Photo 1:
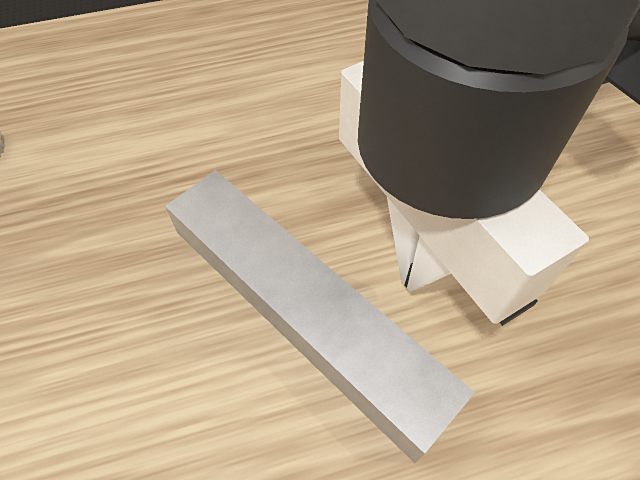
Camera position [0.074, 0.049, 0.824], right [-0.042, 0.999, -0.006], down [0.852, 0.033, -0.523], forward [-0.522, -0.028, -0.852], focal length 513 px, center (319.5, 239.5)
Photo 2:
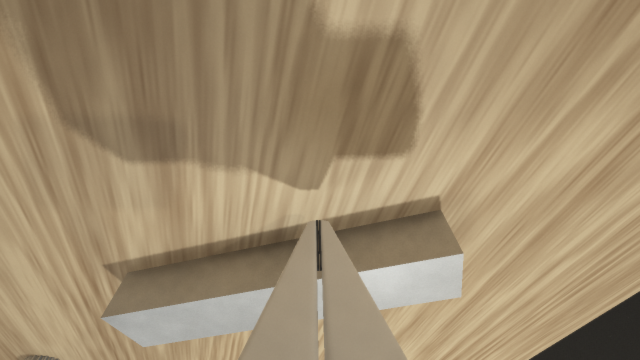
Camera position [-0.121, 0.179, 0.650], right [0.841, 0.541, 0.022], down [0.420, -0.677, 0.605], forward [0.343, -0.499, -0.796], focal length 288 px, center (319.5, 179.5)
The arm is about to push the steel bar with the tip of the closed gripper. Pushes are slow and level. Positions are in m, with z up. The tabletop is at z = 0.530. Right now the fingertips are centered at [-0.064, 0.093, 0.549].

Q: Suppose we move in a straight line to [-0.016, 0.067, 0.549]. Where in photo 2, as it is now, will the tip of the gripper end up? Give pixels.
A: [363, 278]

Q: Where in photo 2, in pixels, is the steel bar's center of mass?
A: [280, 283]

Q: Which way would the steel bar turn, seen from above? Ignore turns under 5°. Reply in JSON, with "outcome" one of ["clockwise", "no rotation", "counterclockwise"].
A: {"outcome": "clockwise"}

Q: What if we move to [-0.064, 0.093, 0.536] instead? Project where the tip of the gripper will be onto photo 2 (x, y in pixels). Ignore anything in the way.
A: [317, 204]

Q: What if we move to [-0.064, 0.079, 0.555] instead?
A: [302, 248]
